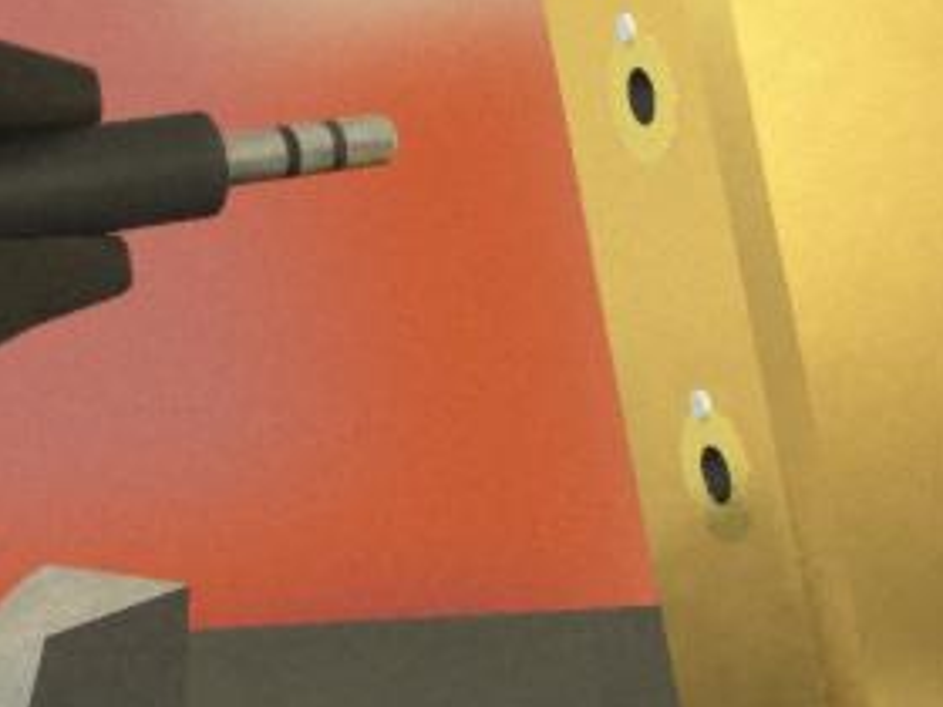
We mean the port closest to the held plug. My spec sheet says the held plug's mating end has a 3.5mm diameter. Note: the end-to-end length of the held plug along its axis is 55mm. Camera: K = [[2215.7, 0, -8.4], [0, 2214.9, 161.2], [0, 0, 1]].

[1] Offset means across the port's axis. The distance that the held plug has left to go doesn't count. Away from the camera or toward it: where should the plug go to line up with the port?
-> Toward it
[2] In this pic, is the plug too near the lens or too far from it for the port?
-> Too far
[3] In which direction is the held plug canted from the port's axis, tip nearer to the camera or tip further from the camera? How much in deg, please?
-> further, 10.2°
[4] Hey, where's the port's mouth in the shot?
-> [641, 96]
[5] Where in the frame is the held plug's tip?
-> [387, 138]
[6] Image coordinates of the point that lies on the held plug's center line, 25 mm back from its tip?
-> [50, 185]
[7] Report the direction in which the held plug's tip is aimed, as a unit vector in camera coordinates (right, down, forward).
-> [0.93, -0.13, 0.35]
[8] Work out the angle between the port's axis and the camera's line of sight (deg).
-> 63.3°
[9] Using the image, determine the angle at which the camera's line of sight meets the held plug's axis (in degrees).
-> 59.4°
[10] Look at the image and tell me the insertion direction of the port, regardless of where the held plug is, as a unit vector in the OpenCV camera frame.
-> [0.97, -0.15, 0.18]
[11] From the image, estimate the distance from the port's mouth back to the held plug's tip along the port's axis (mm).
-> 18.2 mm
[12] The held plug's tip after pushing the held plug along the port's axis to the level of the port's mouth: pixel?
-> [634, 99]
